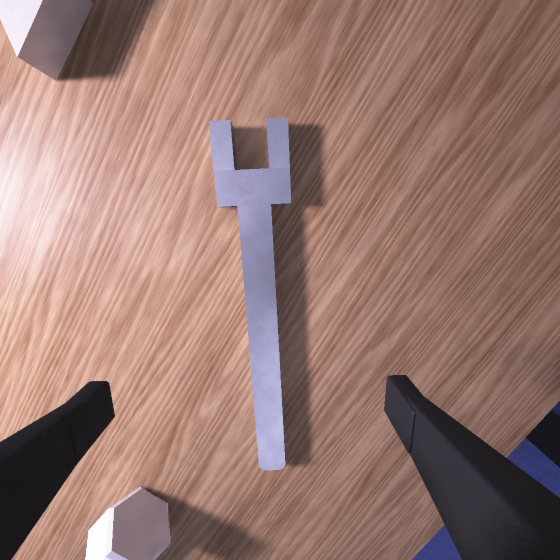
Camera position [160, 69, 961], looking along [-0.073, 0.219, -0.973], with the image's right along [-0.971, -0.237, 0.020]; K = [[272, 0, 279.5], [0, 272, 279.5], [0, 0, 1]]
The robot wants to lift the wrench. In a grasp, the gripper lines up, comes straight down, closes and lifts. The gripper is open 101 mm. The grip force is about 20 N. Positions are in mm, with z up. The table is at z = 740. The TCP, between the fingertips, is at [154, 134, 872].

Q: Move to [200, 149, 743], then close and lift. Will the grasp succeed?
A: No

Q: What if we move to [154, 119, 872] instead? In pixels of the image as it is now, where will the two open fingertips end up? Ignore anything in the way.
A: [117, 362] and [398, 357]
